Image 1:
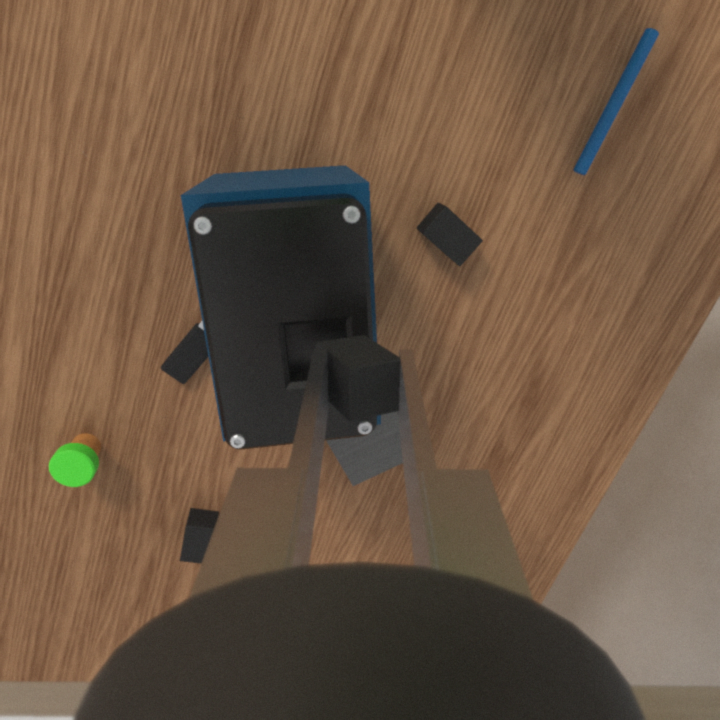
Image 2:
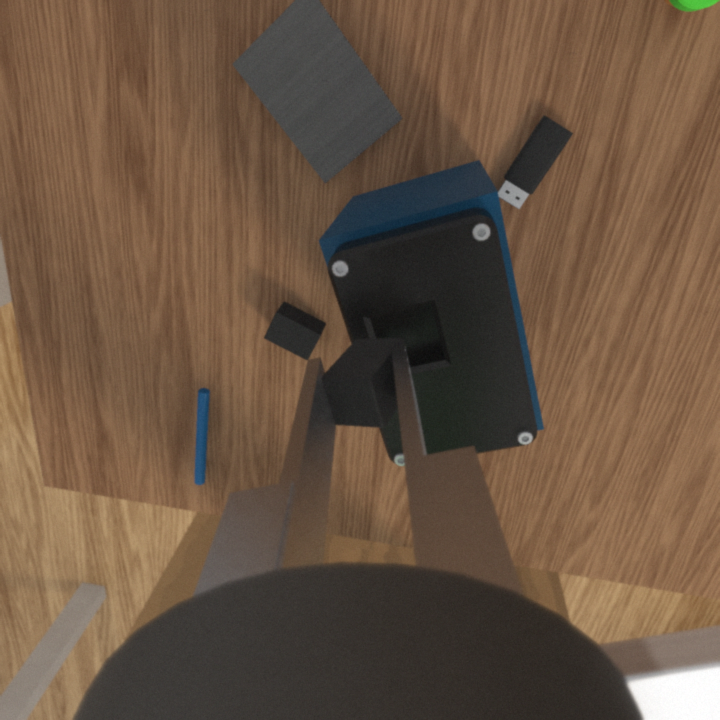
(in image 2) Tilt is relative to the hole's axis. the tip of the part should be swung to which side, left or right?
left
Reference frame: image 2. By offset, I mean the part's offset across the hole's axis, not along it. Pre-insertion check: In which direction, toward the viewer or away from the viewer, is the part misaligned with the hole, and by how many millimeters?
Away from the viewer, 4 mm
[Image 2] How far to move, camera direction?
4 mm toward the camera.
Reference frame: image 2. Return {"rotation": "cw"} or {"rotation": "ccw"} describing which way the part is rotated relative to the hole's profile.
{"rotation": "cw"}
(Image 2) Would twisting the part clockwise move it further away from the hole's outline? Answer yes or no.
Yes
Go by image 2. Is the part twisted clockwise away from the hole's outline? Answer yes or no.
Yes
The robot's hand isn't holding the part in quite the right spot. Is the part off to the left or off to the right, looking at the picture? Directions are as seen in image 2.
It's off to the left.
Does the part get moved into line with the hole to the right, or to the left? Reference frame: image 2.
right
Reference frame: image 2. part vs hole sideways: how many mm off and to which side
7 mm, left
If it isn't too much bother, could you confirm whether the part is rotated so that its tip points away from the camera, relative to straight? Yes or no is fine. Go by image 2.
No
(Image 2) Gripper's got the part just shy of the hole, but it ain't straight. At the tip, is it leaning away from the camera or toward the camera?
Toward
